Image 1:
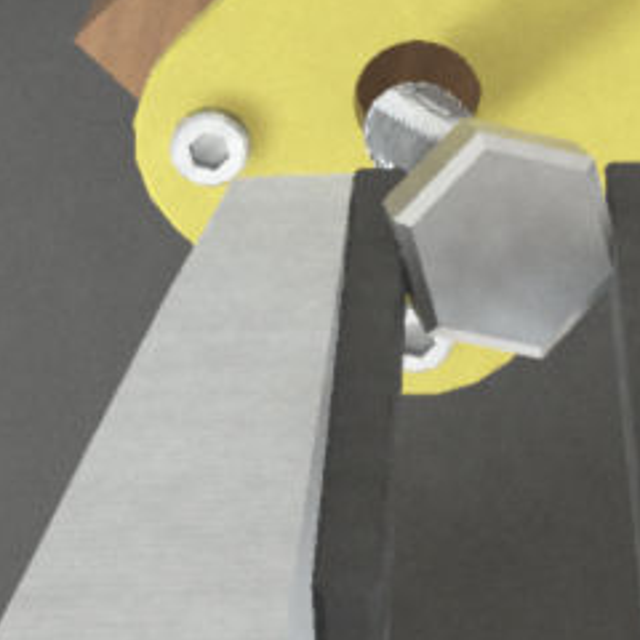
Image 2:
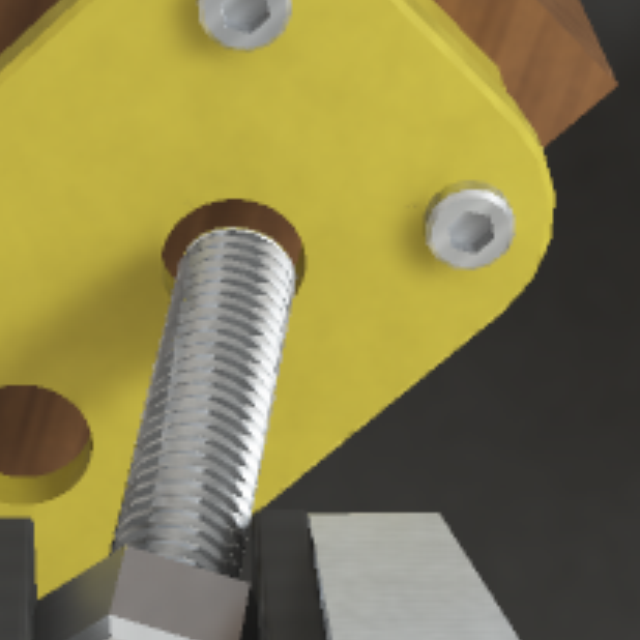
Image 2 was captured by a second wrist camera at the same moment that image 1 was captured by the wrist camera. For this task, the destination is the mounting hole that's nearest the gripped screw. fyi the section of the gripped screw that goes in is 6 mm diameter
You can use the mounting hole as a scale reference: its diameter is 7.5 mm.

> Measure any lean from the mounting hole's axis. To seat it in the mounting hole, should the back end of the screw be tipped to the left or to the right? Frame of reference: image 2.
right
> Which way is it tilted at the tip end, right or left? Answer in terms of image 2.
right
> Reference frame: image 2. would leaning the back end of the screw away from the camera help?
no
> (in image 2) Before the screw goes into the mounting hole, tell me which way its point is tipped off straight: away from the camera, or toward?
Toward
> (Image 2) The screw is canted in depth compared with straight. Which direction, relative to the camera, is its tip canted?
Toward the camera
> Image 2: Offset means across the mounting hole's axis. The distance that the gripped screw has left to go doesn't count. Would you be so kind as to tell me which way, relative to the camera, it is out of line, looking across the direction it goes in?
Toward the camera
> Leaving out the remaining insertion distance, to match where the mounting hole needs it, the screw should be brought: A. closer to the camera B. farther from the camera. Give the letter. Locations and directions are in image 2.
B
